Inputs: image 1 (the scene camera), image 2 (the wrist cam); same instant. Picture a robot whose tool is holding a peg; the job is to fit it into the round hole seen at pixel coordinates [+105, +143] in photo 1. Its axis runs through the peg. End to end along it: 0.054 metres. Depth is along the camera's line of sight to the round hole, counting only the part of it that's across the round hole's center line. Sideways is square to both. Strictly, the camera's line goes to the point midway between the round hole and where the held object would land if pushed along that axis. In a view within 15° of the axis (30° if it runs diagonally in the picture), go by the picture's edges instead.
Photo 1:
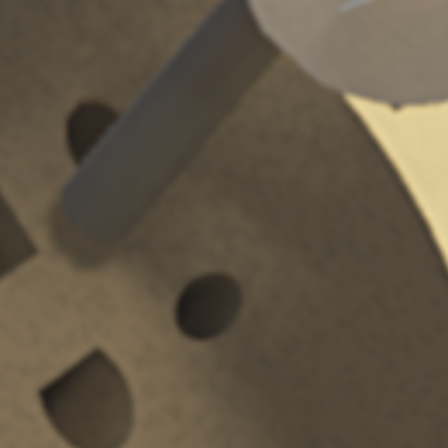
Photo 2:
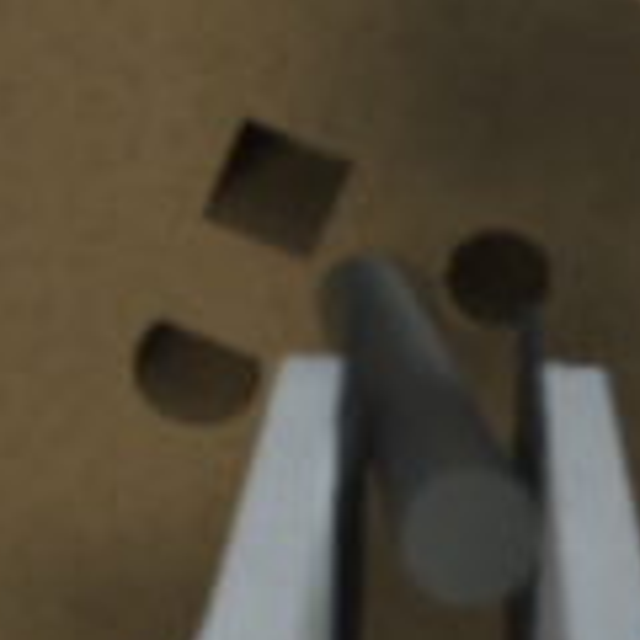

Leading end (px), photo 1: [96, 209]
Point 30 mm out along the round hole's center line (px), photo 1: [317, 17]
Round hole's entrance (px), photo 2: [496, 282]
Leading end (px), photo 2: [361, 301]
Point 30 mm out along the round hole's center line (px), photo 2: [501, 469]
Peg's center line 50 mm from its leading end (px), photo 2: [459, 511]
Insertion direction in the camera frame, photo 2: [0.05, -0.35, 0.93]
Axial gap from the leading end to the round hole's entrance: 4.4 mm
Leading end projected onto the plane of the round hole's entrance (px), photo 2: [364, 278]
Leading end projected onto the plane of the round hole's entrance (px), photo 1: [67, 226]

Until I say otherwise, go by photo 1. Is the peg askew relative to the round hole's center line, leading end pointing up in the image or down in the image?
Down

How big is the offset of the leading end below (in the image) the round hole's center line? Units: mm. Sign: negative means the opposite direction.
+4.8

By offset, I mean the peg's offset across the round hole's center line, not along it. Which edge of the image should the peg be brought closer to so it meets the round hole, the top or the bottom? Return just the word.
top

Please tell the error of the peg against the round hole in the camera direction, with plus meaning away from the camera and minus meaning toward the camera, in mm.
-9.7 mm

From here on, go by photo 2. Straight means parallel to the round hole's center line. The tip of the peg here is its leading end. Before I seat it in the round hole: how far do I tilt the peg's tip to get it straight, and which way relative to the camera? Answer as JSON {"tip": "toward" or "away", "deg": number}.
{"tip": "toward", "deg": 12.5}

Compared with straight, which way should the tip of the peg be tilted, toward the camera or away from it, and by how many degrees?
Toward the camera, 12.5°
